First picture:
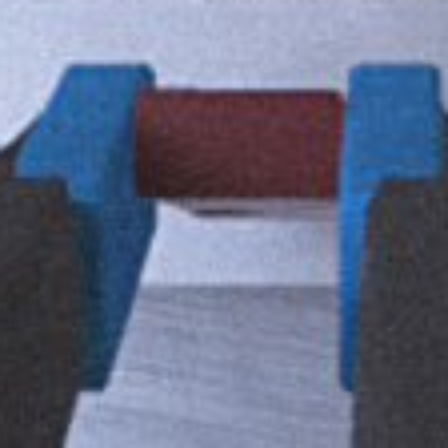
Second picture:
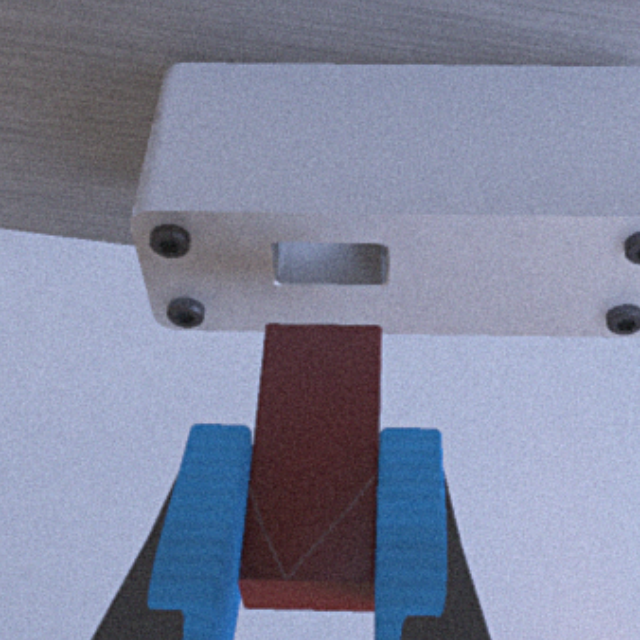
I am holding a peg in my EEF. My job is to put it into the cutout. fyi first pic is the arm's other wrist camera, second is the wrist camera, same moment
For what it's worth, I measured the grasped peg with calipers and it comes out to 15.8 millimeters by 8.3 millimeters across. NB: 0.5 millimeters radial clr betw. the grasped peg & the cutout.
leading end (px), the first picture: (266, 164)
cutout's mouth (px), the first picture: (274, 167)
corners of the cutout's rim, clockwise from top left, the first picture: (188, 119), (360, 119), (360, 216), (187, 215)
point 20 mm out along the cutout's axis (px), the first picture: (262, 158)
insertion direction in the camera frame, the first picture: [0.01, 0.10, 0.99]
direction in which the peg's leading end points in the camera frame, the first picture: [0.01, 0.10, 0.99]
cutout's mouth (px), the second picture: (329, 265)
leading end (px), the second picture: (324, 342)
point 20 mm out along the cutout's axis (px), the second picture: (322, 379)
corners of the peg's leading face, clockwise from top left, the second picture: (264, 323), (382, 324), (382, 361), (269, 359)
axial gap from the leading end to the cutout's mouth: 14 mm
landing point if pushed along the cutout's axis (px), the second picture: (329, 264)
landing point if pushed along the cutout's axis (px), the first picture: (274, 170)
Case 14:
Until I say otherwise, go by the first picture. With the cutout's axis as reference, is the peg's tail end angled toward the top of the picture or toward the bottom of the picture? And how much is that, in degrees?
0°
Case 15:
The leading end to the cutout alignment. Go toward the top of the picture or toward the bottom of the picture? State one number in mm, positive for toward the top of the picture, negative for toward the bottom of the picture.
0
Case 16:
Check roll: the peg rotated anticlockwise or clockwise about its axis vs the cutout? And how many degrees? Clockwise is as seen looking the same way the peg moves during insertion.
0°
